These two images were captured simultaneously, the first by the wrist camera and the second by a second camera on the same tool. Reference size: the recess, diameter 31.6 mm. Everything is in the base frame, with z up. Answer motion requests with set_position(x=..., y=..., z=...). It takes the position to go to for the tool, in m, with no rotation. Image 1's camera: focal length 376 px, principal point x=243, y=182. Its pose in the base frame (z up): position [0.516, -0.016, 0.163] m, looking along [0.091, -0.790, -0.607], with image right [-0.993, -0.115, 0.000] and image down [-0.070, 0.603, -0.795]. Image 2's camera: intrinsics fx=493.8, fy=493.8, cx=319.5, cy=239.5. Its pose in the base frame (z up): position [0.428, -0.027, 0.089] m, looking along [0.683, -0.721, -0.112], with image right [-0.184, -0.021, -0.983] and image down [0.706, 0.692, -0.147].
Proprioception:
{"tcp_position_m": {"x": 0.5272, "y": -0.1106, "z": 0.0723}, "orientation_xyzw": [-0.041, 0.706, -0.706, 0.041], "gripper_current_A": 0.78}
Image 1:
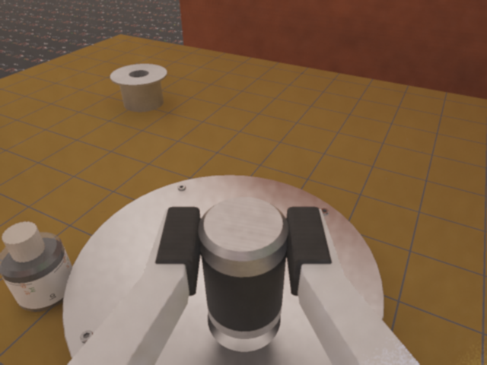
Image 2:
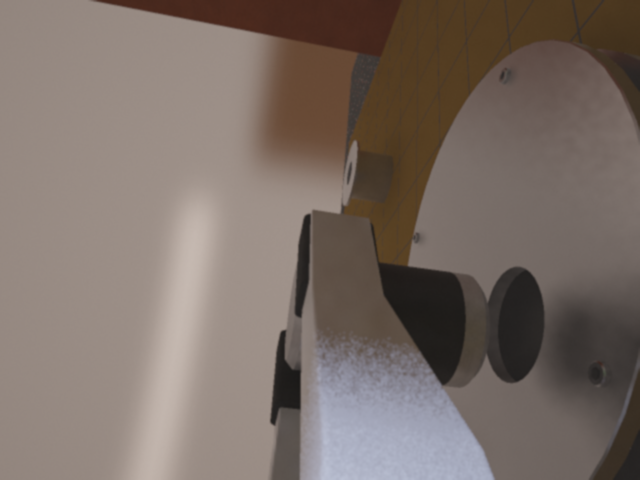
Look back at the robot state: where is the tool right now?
{"x": 0.5272, "y": -0.1106, "z": 0.0723}
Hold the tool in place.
set_position(x=0.5272, y=-0.1106, z=0.0723)
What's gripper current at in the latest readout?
0.78 A
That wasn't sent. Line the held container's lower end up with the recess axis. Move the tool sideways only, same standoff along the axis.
set_position(x=0.5280, y=-0.1156, z=0.0723)
